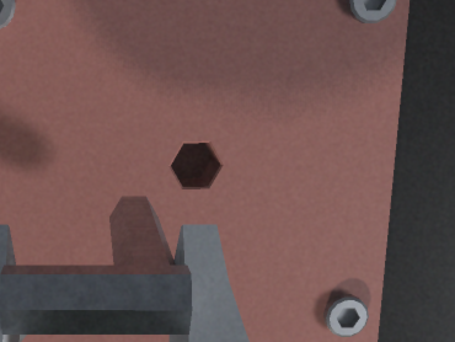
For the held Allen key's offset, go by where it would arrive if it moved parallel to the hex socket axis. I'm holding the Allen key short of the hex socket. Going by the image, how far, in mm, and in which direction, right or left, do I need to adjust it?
9.9 mm, right

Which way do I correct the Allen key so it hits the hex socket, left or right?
right

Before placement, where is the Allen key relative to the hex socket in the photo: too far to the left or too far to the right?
It's too far to the left.

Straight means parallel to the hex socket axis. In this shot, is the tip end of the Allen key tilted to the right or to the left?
It's tilted to the right.

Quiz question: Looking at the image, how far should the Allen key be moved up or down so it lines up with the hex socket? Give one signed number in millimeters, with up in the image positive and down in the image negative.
+4.6 mm

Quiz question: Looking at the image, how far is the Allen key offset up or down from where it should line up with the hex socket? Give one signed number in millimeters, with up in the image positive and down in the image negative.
-4.6 mm

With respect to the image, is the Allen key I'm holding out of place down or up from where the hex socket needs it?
down
